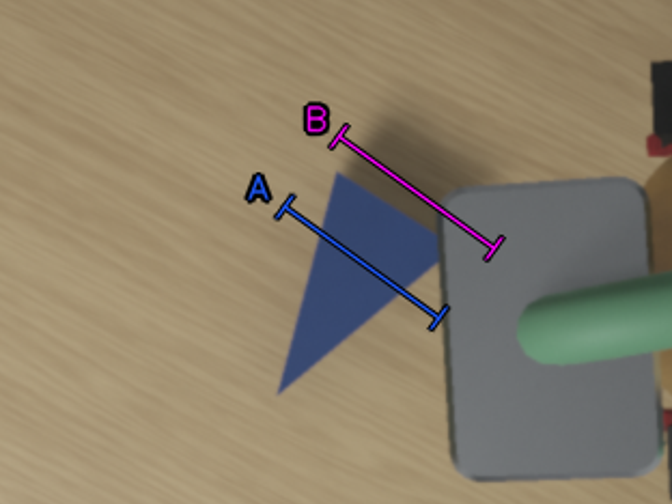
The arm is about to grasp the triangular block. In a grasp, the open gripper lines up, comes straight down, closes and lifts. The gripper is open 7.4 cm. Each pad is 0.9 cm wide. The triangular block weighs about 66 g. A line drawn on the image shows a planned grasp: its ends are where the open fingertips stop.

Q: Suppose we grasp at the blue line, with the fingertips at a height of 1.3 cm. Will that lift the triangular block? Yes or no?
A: Yes
